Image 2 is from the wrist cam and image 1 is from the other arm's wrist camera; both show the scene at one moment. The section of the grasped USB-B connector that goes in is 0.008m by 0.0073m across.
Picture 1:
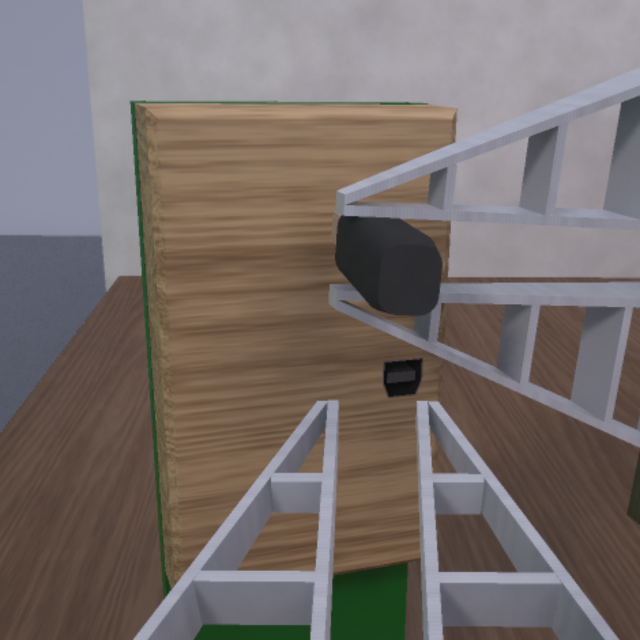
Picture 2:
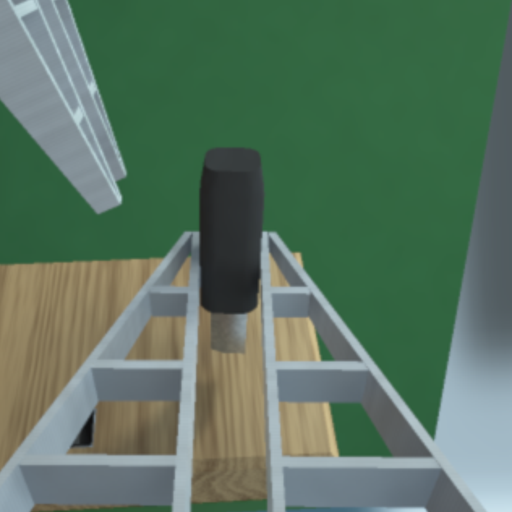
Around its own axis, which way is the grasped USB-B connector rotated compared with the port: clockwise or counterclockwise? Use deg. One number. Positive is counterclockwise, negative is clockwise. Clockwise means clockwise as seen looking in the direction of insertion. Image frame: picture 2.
-4

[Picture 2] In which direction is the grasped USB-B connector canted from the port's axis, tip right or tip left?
Left

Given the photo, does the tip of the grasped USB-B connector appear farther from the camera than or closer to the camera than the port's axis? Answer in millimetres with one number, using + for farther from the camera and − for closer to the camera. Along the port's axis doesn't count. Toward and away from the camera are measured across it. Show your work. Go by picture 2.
Picture 2: tip at [227, 341], port at [74, 428]
Picture 1: tip at [353, 231], port at [402, 378]
Let g be the gap along the axis, d the offset away from picture 2's camera, and s the offset to the right in picture 2
s ≈ 34.2 mm
In picture 2 it looks 6.6 mm out along the axis: 0.53 g + 0.83 d - 0.18 s = 6.6
In picture 1 it looks -24.1 mm out along the axis: 0.5 g - 0.58 d - 0.65 s = -24.1
Solving: g = 8.1 mm, d = 10.2 mm
So: +10.2

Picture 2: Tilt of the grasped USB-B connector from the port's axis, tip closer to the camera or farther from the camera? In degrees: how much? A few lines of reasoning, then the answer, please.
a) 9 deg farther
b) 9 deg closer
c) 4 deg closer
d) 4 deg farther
Tip at [227, 341]
30 mm back along its center line: [230, 225]
If it were straight, that would be at [228, 242]
The difference has a component of 18.2 px farther from the camera
At about 3.79 px/mm, that's 18.2 / 3.79 = 4.8 mm
Its tail end leans asin(4.8 / 30) = 9° that way, so its tip points closer to the camera
So: b

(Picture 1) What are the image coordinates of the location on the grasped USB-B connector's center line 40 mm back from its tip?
[403, 274]

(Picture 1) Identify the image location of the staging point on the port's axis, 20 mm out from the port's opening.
[443, 411]

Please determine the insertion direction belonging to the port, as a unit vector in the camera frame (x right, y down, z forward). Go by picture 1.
[-0.35, -0.34, 0.87]

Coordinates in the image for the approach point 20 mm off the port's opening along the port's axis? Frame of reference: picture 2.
[58, 372]

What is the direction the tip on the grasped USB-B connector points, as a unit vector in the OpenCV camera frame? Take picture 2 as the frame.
[-0.01, 0.82, 0.57]

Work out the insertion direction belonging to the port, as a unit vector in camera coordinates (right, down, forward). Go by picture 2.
[0.00, 0.71, 0.70]

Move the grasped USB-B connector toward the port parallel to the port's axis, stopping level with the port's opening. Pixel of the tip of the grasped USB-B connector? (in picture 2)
[227, 362]

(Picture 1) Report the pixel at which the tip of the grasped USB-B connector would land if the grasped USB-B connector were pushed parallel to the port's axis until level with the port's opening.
[338, 224]

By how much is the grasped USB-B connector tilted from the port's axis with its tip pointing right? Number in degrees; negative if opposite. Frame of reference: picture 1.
+9

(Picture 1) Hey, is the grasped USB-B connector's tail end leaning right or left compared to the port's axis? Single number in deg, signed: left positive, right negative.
+9
